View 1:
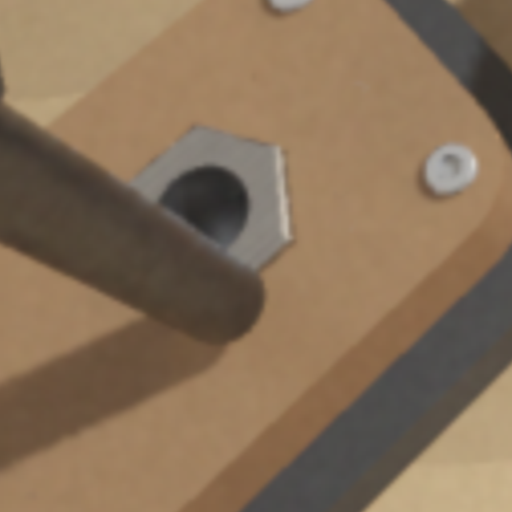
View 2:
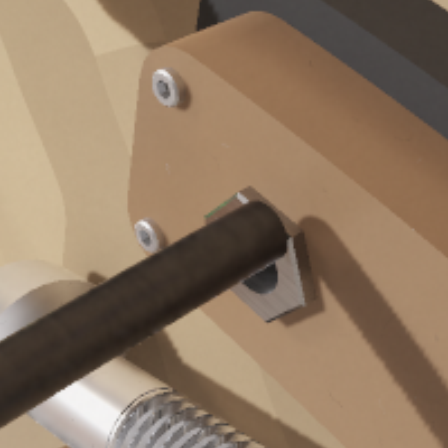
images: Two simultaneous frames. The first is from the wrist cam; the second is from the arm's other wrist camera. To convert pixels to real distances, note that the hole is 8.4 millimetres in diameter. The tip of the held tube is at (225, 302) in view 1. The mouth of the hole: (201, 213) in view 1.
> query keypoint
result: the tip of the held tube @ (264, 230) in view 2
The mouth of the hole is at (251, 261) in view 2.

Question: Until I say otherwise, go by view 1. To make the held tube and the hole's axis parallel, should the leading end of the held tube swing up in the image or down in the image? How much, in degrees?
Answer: 0 degrees
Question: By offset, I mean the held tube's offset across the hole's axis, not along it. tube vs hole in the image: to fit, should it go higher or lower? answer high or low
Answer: high
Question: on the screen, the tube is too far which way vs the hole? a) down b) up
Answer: a
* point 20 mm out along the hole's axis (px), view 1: (121, 157)
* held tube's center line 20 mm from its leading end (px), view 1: (144, 256)
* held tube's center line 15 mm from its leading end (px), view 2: (152, 294)
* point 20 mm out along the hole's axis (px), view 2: (110, 344)
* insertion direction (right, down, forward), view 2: [0.75, -0.52, 0.41]
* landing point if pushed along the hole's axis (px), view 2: (280, 221)
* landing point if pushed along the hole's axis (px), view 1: (233, 307)
